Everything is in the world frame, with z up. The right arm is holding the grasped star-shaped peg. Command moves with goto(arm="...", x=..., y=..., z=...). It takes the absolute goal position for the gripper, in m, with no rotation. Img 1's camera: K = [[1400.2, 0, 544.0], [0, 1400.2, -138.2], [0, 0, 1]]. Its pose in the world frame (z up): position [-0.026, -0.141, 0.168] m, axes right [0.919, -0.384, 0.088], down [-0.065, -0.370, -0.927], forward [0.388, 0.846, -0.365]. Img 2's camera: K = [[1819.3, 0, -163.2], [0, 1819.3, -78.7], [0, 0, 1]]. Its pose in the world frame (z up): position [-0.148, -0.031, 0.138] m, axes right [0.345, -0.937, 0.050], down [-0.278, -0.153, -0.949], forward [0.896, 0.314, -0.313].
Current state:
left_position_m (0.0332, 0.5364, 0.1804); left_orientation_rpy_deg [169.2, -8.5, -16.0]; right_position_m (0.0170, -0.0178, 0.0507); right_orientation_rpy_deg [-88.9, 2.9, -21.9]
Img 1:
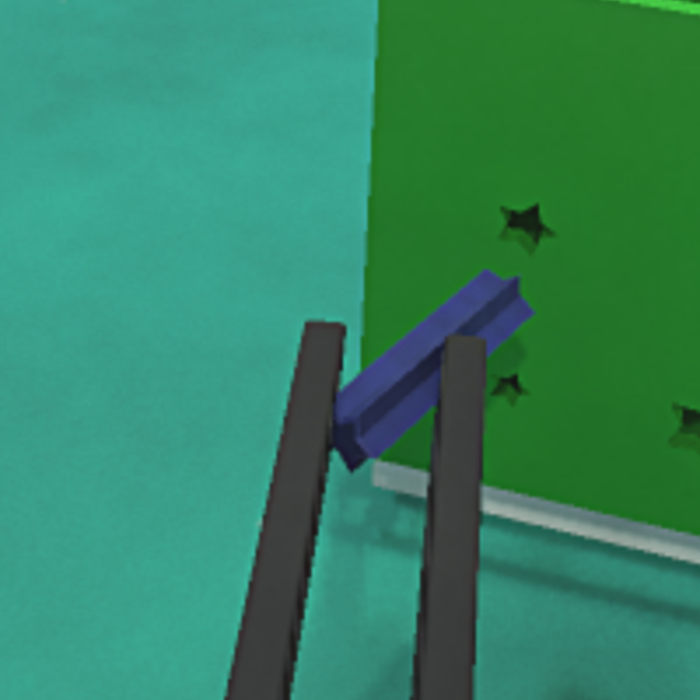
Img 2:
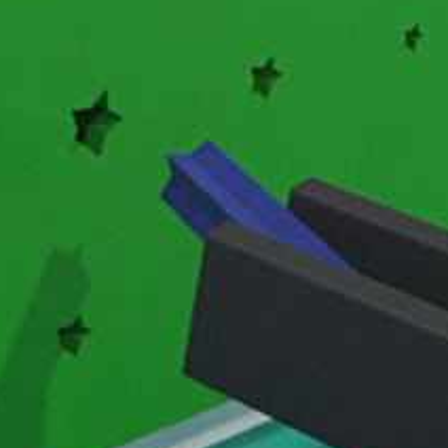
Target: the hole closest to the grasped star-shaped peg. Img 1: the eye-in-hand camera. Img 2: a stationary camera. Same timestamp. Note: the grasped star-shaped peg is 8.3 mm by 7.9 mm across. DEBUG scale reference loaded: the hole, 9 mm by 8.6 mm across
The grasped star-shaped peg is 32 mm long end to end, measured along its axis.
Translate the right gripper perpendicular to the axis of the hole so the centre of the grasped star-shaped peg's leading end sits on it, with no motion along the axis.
goto(arm="right", x=0.0161, y=-0.0172, z=0.0507)
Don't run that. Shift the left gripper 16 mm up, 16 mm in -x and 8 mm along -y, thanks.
goto(arm="left", x=0.0172, y=0.5284, z=0.1964)
